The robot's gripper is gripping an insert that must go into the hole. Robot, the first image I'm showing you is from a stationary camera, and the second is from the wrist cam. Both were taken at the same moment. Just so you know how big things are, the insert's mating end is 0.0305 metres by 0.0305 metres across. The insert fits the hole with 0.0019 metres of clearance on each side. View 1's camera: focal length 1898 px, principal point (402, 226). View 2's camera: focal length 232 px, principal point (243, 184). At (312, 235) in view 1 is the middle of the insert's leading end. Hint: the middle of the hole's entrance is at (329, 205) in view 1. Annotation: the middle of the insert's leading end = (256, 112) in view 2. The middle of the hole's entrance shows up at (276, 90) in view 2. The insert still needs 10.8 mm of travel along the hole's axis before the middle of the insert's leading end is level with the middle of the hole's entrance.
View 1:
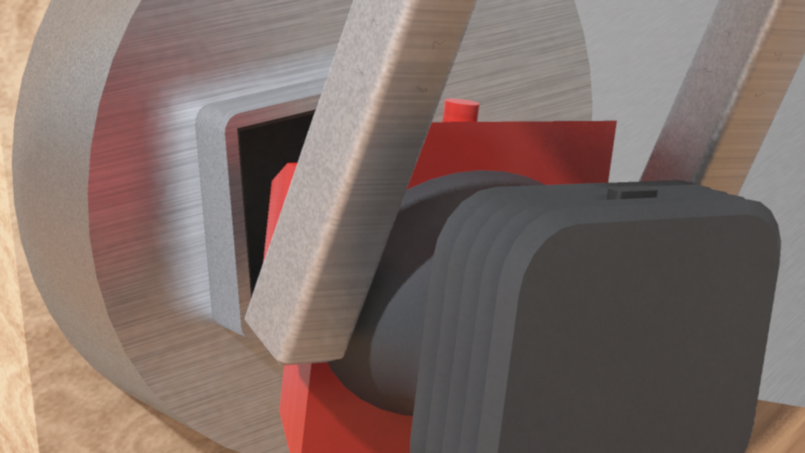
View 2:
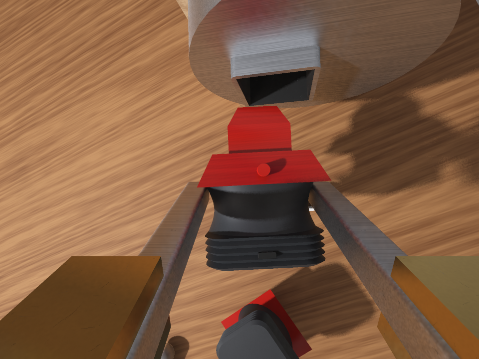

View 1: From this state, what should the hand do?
Turn the insert 12 deg anticlockwise, as seen from its tail end. Move the insert 6 mm toward the top of the picture and 10 mm further from the camera. Then guide it straight in.
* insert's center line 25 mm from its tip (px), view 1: (405, 271)
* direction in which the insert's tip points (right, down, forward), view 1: [-0.63, -0.23, 0.74]
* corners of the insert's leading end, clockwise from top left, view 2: (237, 107), (276, 105), (271, 117), (238, 118)
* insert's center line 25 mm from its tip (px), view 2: (258, 158)
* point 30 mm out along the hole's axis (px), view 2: (278, 146)
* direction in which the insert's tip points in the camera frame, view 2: [-0.05, -1.00, 0.01]
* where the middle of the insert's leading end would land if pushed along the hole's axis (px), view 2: (255, 93)
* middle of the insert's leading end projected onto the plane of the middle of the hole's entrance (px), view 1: (276, 222)

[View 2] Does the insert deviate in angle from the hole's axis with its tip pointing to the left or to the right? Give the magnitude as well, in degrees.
1 deg left

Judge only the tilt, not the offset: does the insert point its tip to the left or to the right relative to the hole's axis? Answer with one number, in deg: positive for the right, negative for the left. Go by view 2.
-1
